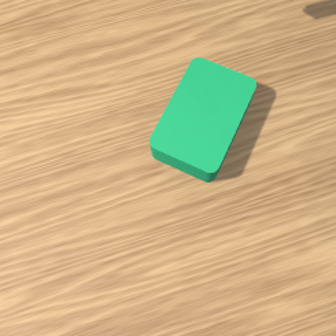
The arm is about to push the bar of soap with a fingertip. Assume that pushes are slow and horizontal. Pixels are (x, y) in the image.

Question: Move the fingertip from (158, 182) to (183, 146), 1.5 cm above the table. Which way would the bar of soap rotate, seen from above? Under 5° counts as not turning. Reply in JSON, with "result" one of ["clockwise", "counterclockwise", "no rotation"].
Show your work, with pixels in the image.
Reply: In the image, it goes mostly up.
The center of mass is at (203, 118).
The push's line passes through the center of mass.
Pushing up, through the center of mass, slides it with almost no turn.
Answer: {"result": "no rotation"}
